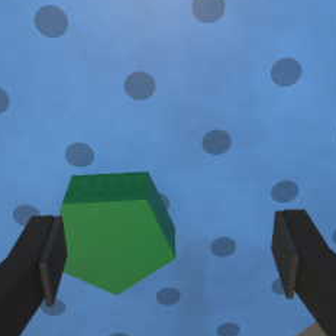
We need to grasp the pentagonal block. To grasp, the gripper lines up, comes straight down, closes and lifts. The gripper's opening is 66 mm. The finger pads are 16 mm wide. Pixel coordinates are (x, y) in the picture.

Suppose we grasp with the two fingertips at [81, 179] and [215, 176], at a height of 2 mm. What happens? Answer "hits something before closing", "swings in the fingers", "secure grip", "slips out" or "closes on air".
hits something before closing
